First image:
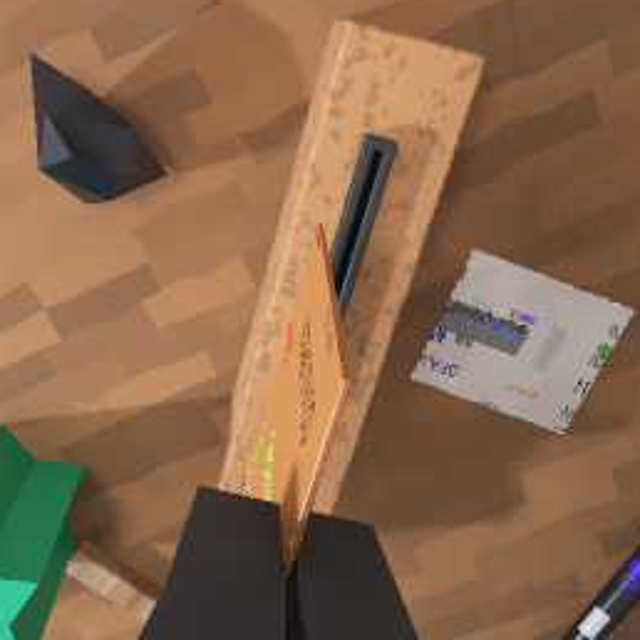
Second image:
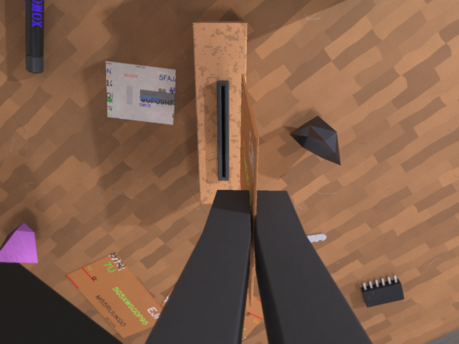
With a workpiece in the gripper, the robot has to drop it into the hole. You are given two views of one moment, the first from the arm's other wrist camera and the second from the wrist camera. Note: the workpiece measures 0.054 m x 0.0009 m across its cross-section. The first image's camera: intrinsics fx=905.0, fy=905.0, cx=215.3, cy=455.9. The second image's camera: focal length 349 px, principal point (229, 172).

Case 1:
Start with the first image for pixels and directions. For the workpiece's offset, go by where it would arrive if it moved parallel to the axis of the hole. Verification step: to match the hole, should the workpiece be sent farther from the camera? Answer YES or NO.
NO
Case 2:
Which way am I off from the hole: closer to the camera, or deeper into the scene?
Deeper into the scene.
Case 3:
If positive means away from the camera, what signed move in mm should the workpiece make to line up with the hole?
-5.5 mm
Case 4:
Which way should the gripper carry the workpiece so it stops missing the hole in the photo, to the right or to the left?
It should carry it to the right.
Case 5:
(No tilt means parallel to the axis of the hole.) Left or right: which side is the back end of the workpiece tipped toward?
Left
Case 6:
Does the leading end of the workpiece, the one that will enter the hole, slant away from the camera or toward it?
away
